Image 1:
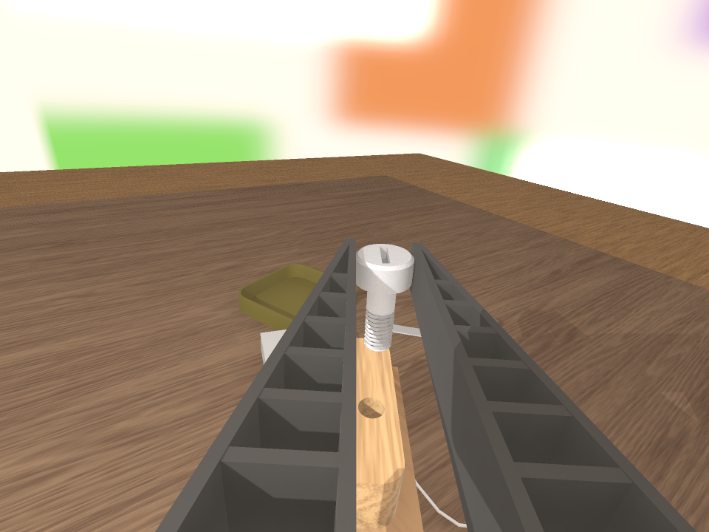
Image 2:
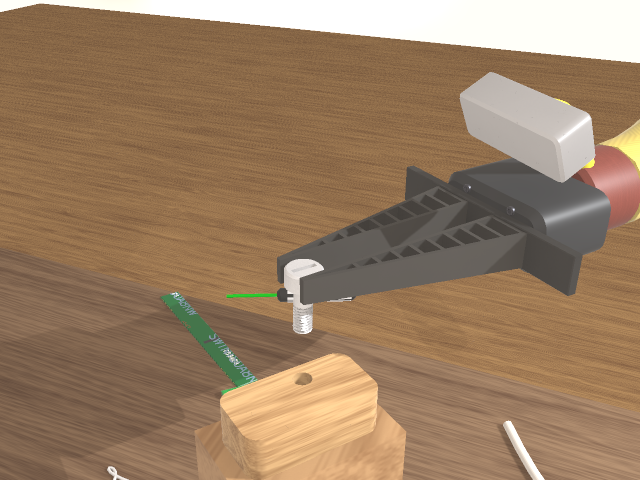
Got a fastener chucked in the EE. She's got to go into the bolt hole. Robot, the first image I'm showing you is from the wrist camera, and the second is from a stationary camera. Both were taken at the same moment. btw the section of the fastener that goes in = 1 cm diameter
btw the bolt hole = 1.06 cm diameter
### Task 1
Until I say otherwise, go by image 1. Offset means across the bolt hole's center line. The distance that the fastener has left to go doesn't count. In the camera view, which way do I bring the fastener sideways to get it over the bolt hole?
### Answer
To the right
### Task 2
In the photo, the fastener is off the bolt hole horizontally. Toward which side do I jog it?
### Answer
The right side
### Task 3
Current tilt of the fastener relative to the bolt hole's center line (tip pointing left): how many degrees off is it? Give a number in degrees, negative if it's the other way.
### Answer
-2
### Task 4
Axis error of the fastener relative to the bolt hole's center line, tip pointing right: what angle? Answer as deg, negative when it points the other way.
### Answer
2
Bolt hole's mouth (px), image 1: (371,407)
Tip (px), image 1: (377,343)
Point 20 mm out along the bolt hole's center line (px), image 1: (376,368)
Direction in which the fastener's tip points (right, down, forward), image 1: [-0.03, 0.89, 0.45]
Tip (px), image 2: (302,328)
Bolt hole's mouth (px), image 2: (302,378)
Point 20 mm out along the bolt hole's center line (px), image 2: (302,347)
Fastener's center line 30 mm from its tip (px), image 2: (303,277)
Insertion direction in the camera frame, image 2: [-0.01, 0.89, 0.46]
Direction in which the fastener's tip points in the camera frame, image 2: [-0.03, 0.87, 0.49]
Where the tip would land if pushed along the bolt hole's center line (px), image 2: (302,379)
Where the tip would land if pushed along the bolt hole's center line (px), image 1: (369,407)
